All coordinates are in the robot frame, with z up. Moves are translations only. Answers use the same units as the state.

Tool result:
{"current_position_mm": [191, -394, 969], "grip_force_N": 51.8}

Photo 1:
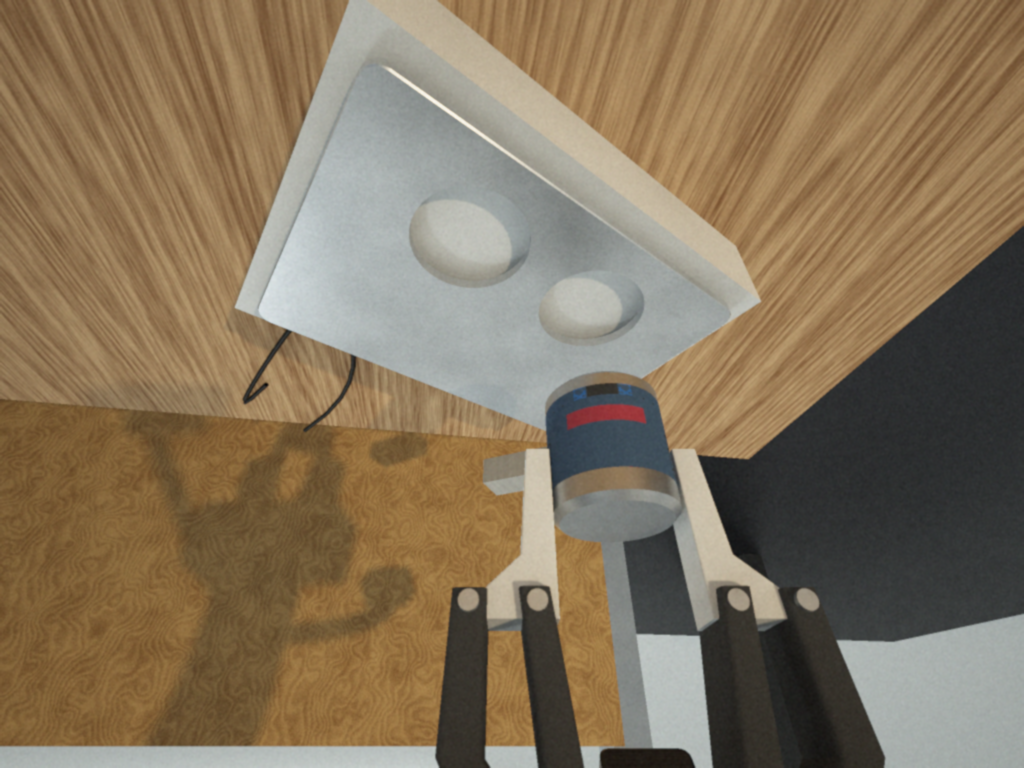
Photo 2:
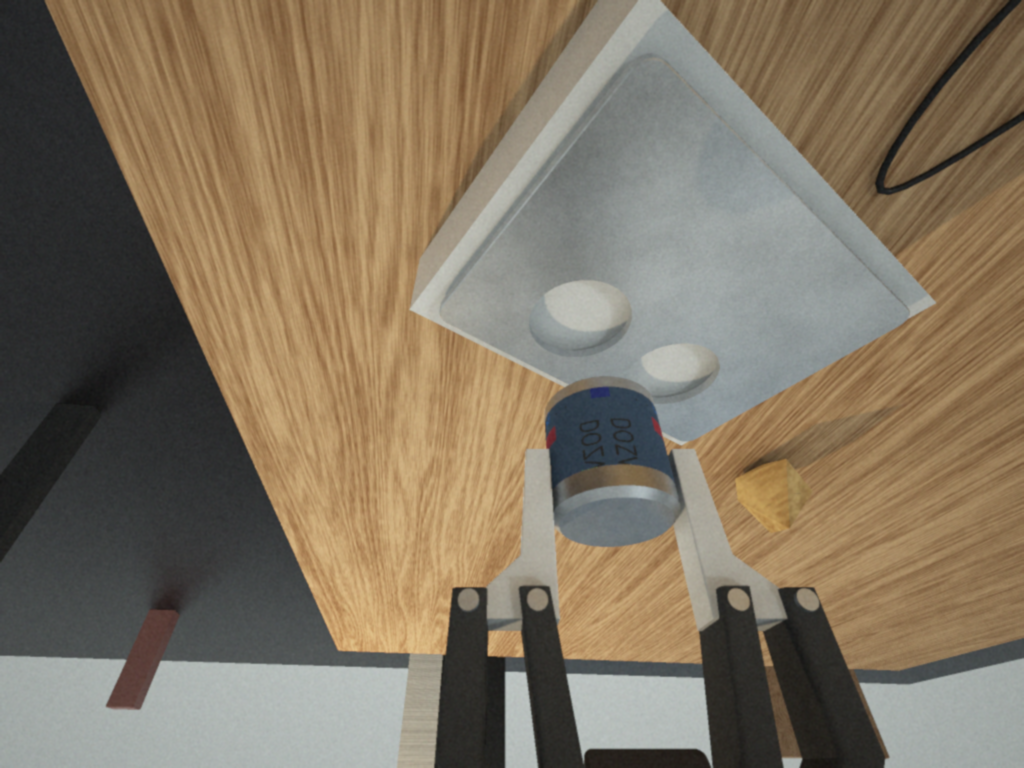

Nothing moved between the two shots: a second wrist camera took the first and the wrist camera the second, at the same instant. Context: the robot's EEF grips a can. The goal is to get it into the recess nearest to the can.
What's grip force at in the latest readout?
51.8 N
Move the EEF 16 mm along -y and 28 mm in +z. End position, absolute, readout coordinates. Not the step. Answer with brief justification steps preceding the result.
Now at [191, -394, 969]
Move by [0, -16, 28]
x: 191 + 0 = 191
y: -394 - 16 = -410
z: 969 + 28 = 997
So: [191, -410, 997]
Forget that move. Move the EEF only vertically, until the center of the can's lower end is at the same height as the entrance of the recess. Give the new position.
[191, -394, 930]
